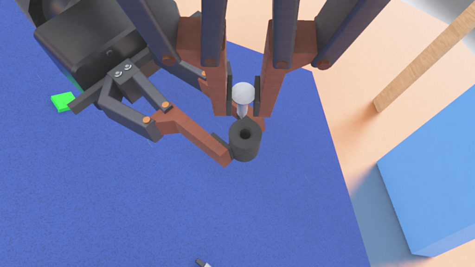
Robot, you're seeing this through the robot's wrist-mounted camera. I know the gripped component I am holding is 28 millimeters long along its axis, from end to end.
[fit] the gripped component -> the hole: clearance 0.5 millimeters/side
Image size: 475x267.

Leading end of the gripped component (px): (241, 118)
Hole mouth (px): (245, 133)
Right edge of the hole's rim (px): (251, 133)
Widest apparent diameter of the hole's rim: 12 px
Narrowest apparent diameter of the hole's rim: 11 px
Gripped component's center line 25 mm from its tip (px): (243, 96)
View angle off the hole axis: 22.6°
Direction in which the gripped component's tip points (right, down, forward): [-0.02, 0.39, 0.92]
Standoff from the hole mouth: 6.2 mm
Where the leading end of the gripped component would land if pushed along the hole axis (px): (241, 122)
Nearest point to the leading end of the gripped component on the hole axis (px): (245, 128)
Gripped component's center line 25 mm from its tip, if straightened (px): (243, 96)
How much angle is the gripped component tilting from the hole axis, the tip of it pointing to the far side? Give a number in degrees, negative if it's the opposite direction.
-0.2
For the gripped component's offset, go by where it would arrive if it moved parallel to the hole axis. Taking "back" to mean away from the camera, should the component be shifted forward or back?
forward
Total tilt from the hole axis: 0.2°
